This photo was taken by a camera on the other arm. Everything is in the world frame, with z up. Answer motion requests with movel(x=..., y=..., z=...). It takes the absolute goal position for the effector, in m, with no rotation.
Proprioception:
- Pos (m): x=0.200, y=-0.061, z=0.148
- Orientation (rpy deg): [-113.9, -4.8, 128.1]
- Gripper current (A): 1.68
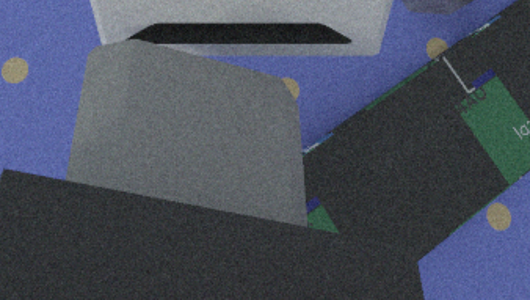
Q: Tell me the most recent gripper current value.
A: 1.68 A
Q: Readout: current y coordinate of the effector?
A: -0.061
